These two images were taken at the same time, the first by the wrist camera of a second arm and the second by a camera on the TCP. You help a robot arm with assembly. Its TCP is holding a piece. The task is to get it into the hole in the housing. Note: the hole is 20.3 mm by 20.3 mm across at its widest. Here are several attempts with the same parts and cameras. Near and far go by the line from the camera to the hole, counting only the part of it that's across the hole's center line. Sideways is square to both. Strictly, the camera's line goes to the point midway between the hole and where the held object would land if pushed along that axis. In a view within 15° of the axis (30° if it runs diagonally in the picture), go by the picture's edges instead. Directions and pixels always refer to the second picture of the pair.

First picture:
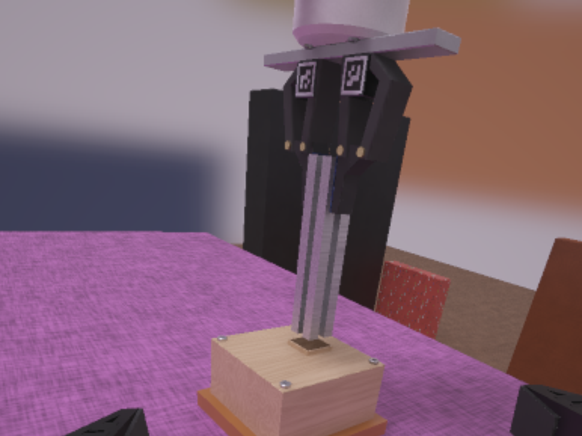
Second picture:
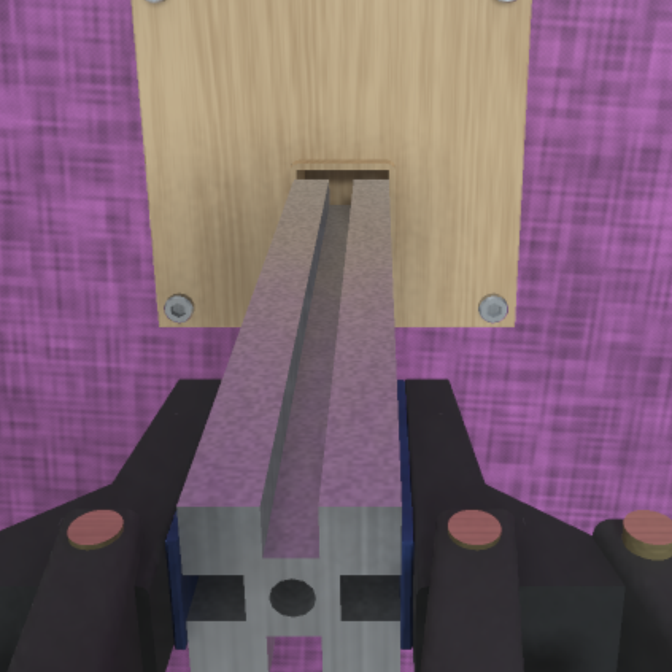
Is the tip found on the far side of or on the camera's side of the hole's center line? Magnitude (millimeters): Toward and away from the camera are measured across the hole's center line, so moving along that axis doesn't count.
0.0 mm

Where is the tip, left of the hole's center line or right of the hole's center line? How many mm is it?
0.0 mm

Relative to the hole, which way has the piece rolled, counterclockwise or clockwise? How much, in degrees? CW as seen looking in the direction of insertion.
0 degrees

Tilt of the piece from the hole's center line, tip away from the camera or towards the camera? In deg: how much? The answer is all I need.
0 degrees
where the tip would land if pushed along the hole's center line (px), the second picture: [343, 214]

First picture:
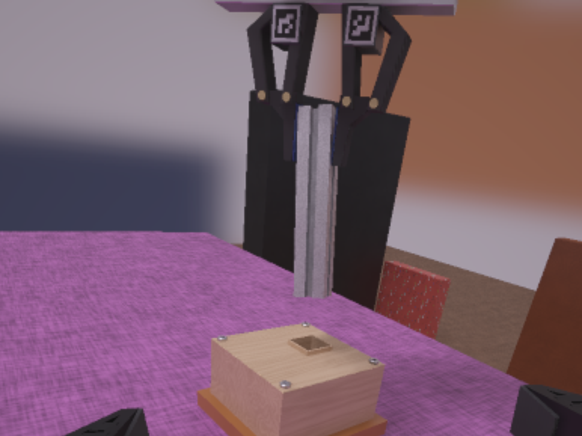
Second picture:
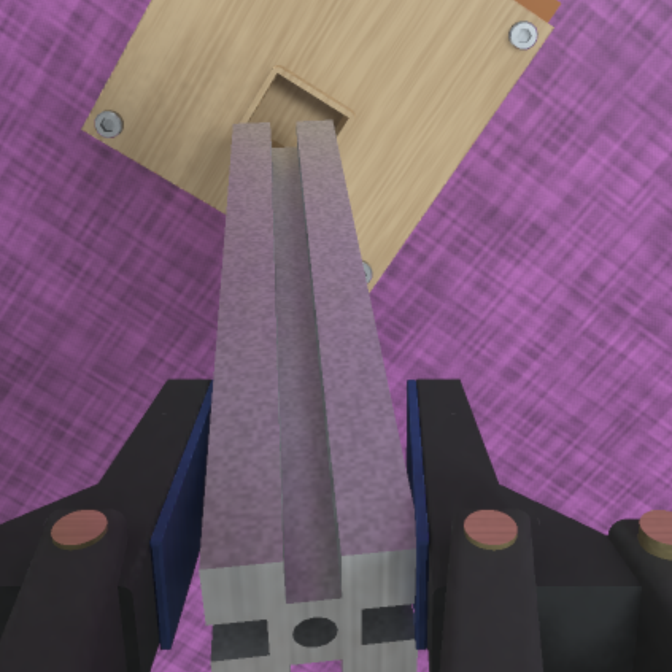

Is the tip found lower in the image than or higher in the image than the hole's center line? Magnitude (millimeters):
lower, 0.2 mm

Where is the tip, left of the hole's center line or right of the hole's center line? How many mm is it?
right, 2.1 mm

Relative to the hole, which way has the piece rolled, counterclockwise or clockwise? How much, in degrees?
counterclockwise, 33 degrees

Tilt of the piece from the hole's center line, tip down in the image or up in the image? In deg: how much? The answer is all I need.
up, 9 degrees
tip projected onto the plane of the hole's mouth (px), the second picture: [300, 131]

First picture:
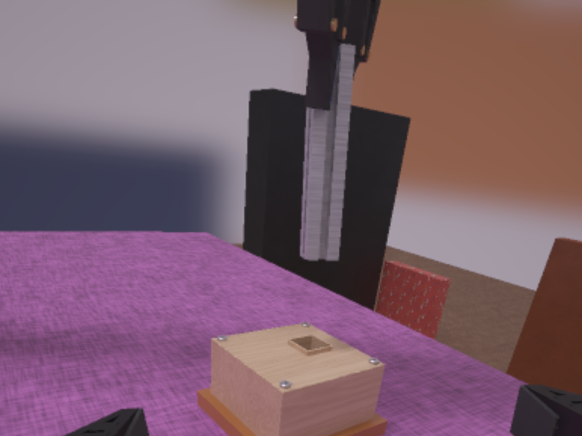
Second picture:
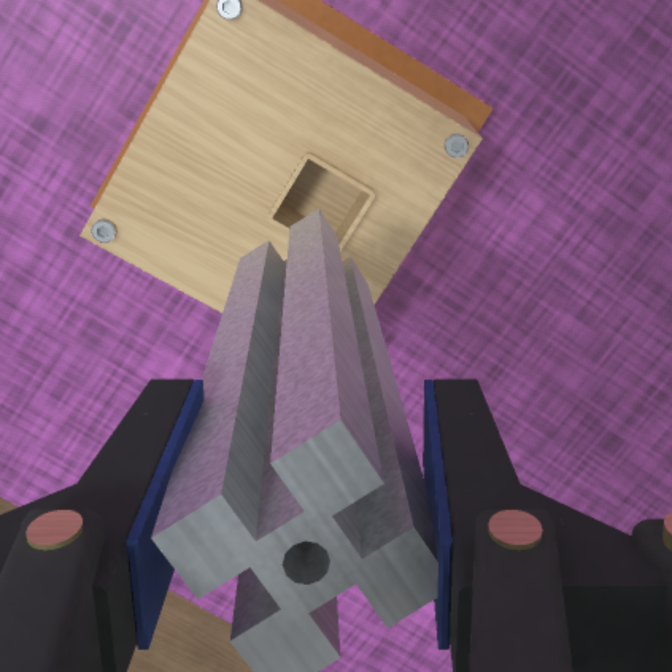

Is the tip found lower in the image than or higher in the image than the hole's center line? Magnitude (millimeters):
higher, 0.9 mm

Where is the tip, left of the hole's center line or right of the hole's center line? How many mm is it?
left, 1.4 mm

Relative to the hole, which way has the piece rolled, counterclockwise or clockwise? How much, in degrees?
clockwise, 27 degrees

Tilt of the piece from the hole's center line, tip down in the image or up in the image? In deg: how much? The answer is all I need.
down, 5 degrees
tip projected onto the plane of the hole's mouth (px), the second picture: [315, 203]

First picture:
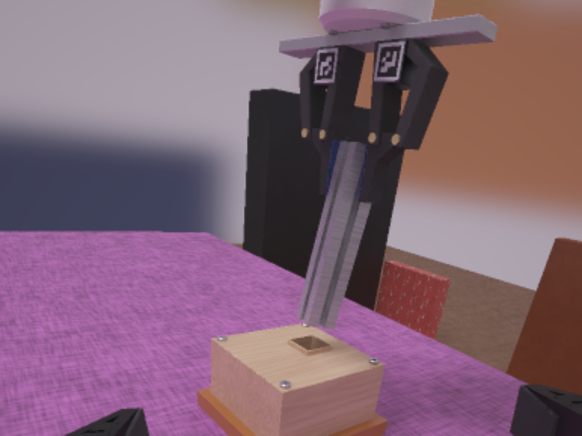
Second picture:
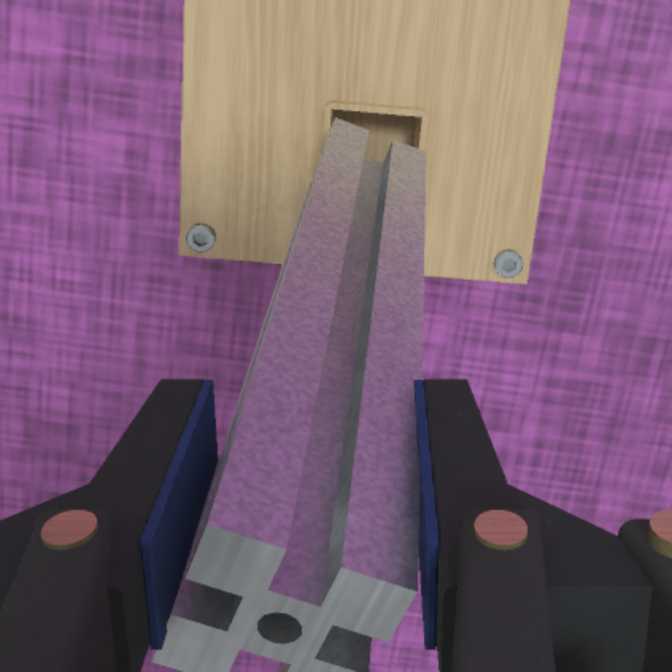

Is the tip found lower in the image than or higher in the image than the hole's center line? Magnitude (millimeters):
lower, 0.3 mm

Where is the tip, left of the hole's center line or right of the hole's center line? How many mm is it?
left, 1.7 mm

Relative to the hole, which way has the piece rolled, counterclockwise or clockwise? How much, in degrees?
clockwise, 16 degrees

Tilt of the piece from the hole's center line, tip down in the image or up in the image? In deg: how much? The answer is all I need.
up, 8 degrees
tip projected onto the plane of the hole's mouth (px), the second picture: [365, 158]

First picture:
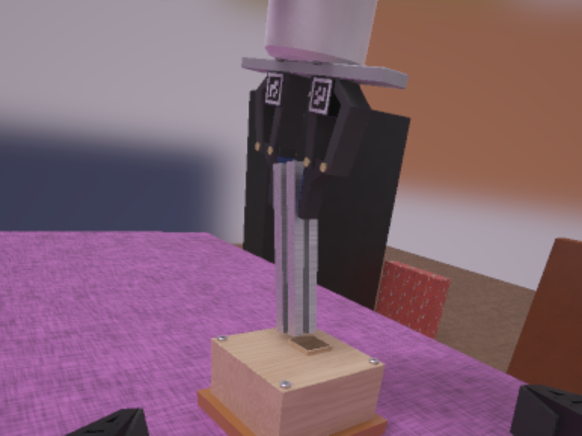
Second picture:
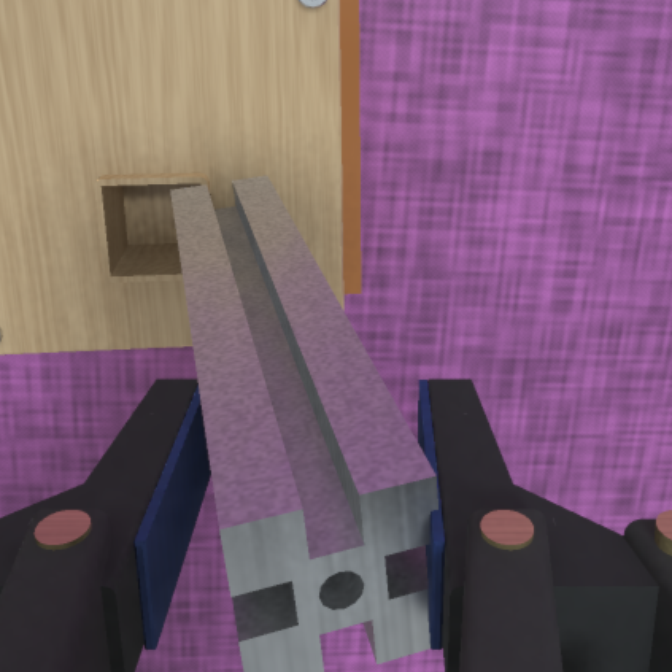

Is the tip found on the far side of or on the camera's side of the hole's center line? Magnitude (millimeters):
camera's side, 6.5 mm

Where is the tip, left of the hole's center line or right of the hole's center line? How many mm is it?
right, 13.7 mm

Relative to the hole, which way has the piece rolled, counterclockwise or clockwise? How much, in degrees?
counterclockwise, 5 degrees
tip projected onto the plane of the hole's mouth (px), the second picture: [227, 224]
